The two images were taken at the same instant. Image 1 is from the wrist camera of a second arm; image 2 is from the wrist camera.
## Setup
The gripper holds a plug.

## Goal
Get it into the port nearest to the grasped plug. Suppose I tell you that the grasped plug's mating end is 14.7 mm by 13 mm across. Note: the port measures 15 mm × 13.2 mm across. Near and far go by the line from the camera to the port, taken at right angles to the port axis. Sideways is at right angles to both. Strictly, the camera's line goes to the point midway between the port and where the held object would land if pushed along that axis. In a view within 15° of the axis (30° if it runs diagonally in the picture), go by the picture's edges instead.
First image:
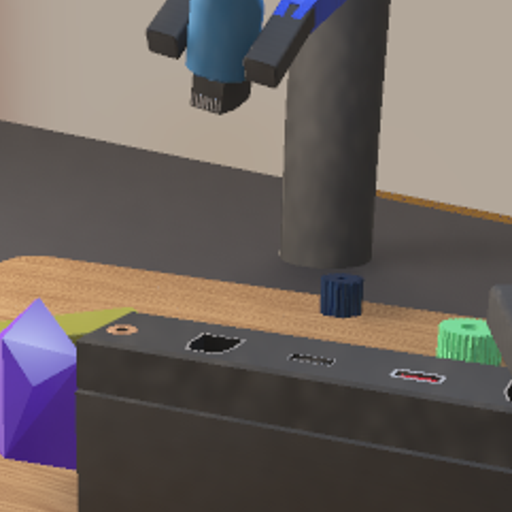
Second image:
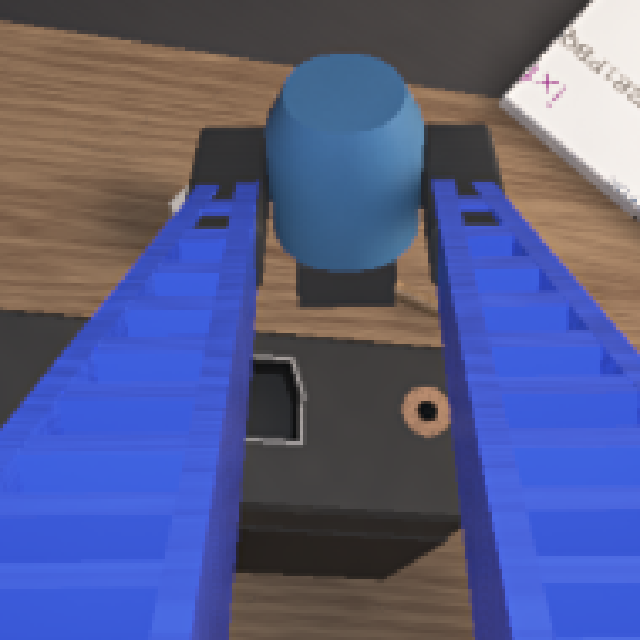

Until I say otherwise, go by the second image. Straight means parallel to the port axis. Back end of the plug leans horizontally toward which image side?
Left

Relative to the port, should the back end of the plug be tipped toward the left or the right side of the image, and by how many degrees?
Toward the right side, 19 degrees

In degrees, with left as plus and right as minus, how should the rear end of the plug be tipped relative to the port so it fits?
-19°

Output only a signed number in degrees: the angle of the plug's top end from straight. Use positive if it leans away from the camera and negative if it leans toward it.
8

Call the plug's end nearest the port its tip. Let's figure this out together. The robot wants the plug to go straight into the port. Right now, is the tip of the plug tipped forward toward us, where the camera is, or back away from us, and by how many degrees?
Forward toward us, 8 degrees.

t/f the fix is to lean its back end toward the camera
true
